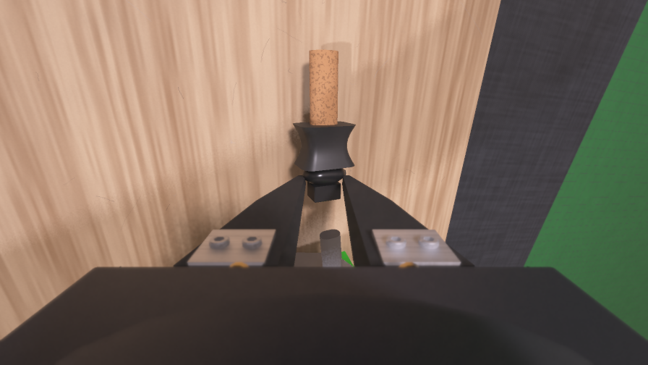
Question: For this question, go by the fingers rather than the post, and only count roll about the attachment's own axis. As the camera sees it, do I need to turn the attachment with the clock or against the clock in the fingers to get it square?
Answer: with

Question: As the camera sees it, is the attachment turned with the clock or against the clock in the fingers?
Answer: against

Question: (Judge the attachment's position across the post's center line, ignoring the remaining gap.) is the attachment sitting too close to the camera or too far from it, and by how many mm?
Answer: too far from the camera, 17.4 mm

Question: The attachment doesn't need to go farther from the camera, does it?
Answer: No, it doesn't.

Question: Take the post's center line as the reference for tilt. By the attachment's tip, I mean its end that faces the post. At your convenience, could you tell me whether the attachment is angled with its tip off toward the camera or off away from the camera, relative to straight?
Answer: Toward

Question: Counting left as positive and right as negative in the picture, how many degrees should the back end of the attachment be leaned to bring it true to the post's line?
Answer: 5°

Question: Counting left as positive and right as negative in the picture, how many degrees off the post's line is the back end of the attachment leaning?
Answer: -5°

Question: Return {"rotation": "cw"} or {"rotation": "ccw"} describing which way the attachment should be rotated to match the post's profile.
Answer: {"rotation": "cw"}

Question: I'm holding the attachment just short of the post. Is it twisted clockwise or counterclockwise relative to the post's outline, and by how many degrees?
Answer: Counterclockwise, 6 degrees.

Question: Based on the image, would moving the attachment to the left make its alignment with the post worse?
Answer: Yes

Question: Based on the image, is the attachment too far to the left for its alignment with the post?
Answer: Yes

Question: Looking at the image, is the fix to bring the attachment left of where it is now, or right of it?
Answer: The fix is to bring it right.
